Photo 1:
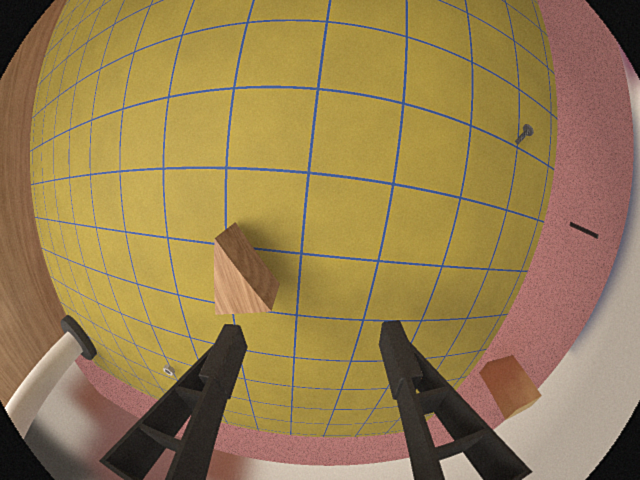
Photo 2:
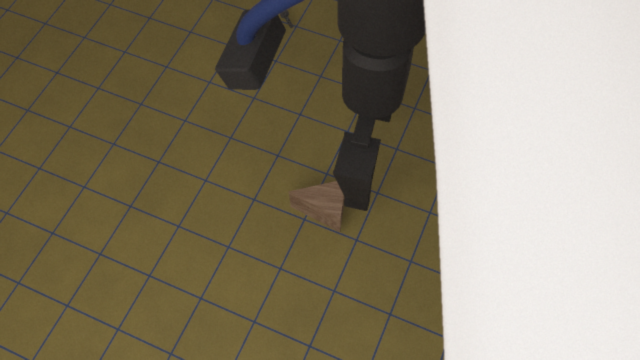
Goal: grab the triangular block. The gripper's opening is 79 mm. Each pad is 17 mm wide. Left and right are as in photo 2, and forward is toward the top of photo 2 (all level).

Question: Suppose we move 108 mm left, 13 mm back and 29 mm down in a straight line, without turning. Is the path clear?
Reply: No.
